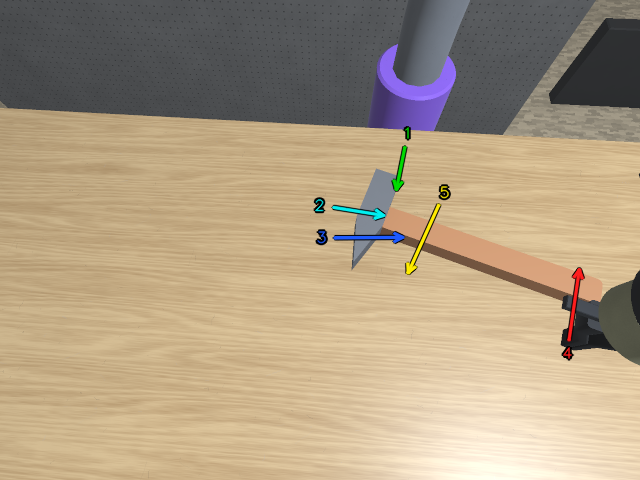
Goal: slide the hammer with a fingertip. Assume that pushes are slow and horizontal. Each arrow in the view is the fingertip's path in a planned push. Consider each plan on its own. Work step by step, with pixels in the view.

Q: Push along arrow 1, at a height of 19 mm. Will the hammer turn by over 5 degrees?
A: Center of mass: [385, 217]
Path: [404, 147] to [396, 189]
Looking along the push, its line passes 4 mm left of the center of mass.
That leaves almost no lever to turn it.
Answer: No.

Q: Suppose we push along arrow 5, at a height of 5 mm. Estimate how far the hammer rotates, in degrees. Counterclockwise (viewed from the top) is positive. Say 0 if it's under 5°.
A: Center of mass: [385, 217]
Path: [438, 205] to [408, 272]
Looking along the push, its line passes 41 mm left of the center of mass.
Pushing on the left turns it clockwise.
Answer: -53
